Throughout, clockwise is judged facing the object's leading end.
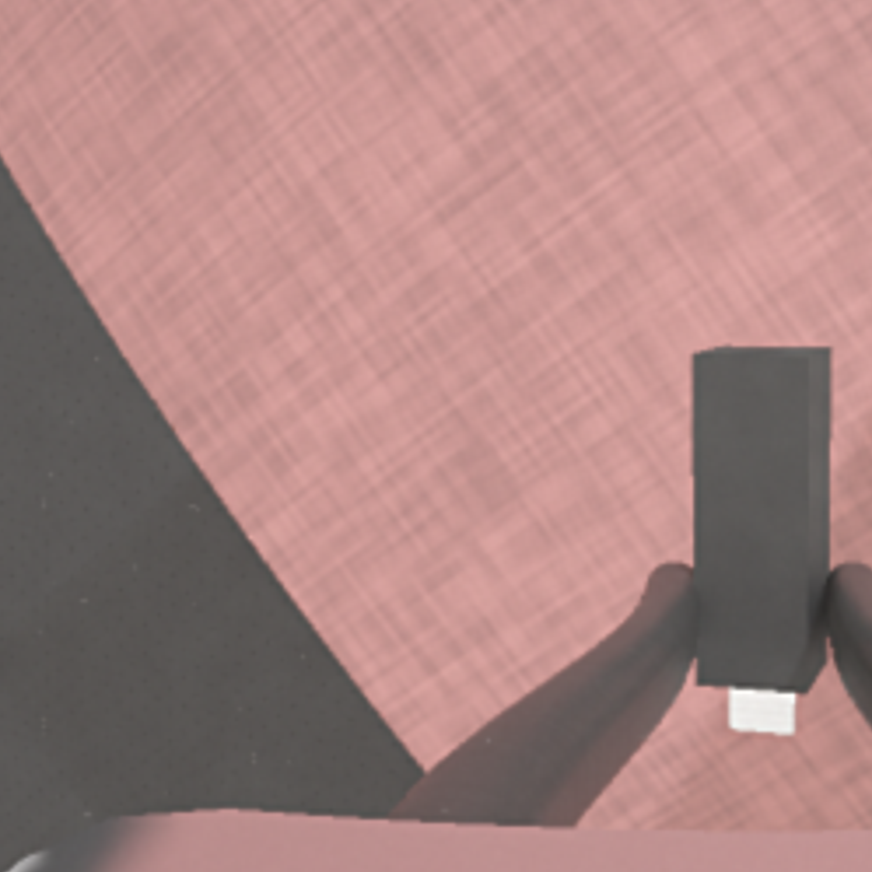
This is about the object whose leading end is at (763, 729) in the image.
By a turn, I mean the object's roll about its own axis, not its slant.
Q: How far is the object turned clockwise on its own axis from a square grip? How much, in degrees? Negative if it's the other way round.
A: -14
